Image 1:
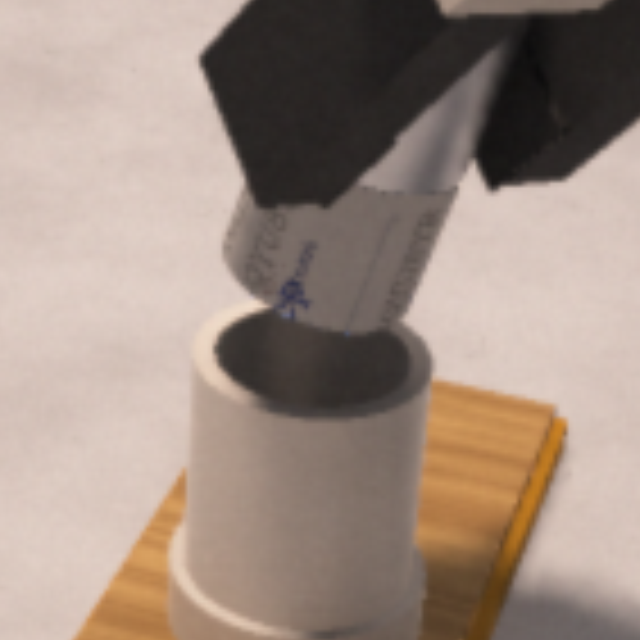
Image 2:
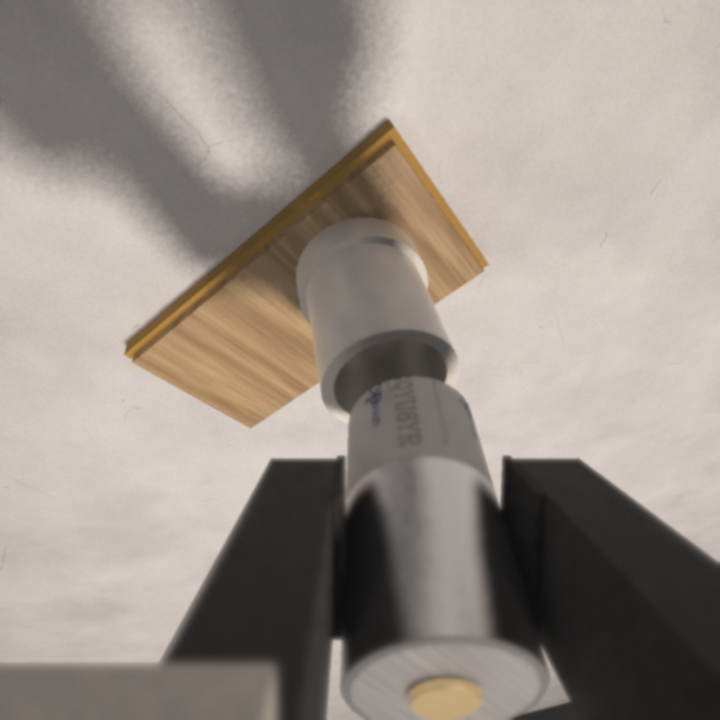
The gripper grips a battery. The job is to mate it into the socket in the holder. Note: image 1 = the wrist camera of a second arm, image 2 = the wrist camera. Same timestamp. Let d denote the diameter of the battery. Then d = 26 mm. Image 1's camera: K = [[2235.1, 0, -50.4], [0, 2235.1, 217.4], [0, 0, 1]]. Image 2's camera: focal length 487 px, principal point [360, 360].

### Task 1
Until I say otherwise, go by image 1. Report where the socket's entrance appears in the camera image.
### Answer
[312, 354]
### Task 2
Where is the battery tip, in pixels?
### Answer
[315, 275]
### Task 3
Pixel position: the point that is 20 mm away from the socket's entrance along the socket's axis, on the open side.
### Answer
[322, 225]
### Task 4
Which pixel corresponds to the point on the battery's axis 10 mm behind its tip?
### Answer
[339, 213]
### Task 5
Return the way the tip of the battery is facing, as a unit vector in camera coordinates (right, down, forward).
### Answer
[-0.23, 0.82, 0.53]
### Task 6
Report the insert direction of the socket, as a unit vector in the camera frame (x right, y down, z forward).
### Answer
[0.01, 0.88, 0.47]
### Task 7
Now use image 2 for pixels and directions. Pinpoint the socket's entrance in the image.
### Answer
[391, 383]
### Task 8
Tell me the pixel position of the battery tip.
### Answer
[409, 425]
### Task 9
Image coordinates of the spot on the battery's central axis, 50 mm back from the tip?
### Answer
[444, 692]
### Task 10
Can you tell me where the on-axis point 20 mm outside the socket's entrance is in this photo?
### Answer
[412, 455]
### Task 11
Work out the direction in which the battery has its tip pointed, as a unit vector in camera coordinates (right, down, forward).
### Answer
[0.00, -0.55, 0.83]
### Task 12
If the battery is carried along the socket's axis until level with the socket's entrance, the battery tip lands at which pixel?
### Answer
[396, 380]
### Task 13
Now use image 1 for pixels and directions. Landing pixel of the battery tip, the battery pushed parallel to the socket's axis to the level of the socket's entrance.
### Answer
[308, 359]
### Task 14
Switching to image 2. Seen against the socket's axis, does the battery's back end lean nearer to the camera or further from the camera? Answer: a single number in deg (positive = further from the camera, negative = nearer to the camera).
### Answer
-13
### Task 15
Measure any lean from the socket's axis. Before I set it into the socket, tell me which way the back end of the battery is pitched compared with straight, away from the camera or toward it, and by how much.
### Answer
Toward the camera by 13°
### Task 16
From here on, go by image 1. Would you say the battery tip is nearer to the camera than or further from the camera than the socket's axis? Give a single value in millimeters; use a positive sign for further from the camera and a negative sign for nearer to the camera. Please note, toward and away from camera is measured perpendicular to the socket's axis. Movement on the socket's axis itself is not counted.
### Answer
-1.3
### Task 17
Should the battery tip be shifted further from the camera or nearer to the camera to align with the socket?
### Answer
further
